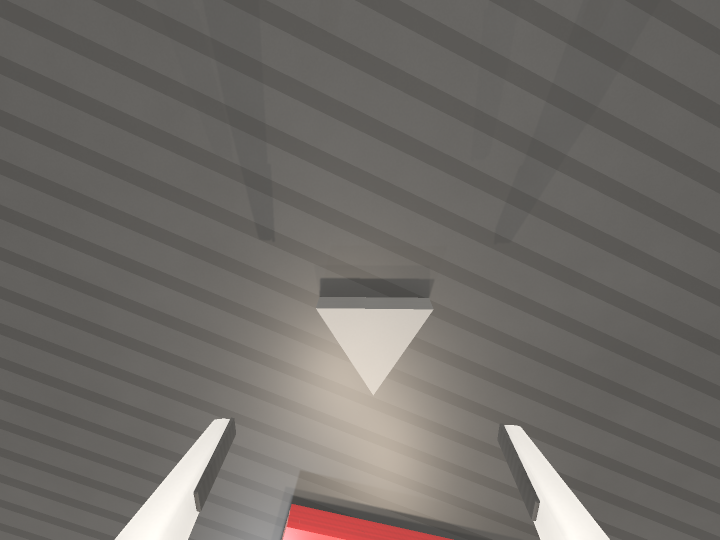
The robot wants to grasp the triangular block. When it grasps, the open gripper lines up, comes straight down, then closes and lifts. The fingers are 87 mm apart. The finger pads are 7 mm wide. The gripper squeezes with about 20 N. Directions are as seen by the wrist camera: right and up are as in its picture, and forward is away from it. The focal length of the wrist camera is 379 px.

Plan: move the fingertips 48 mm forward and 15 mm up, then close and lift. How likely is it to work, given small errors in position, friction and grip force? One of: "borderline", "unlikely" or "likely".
unlikely
